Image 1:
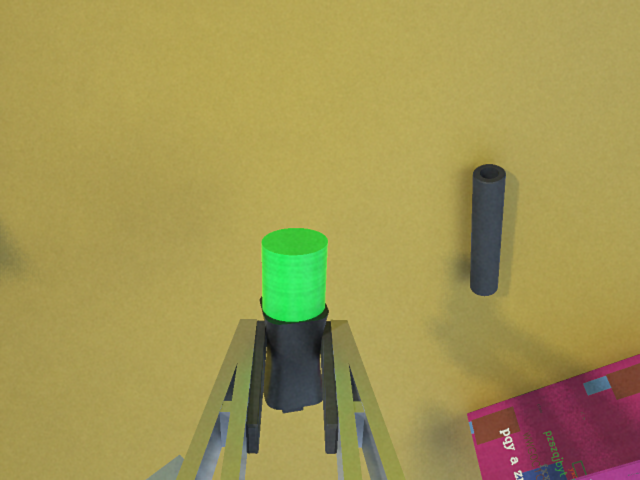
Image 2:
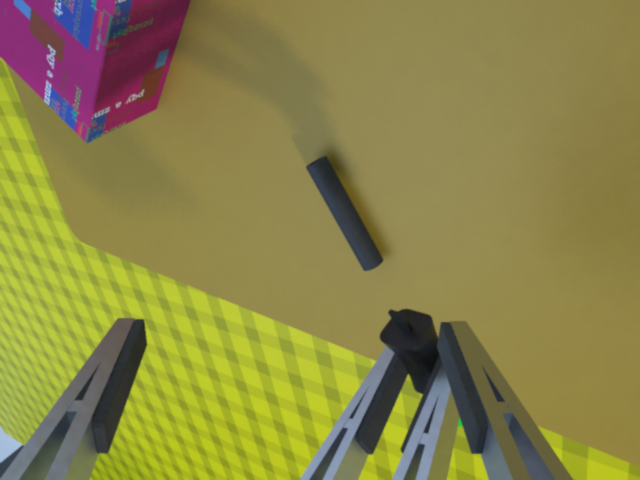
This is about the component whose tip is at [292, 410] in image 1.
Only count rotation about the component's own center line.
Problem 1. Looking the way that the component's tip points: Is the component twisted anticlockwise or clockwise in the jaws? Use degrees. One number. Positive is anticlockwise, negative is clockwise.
13.0

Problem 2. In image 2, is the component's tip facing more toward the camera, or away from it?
toward
